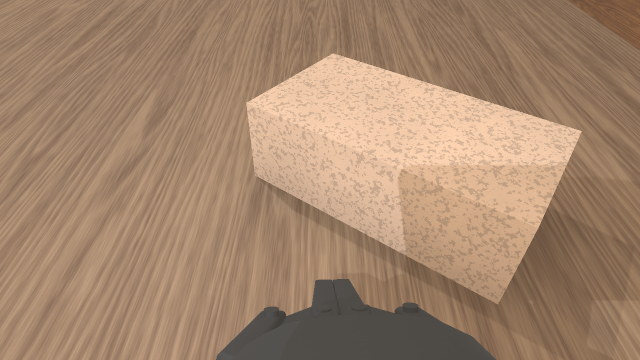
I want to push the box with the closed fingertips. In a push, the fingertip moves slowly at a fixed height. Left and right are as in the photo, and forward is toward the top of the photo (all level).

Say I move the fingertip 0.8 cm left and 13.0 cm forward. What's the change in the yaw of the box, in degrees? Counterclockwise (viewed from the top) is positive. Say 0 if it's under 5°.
-31
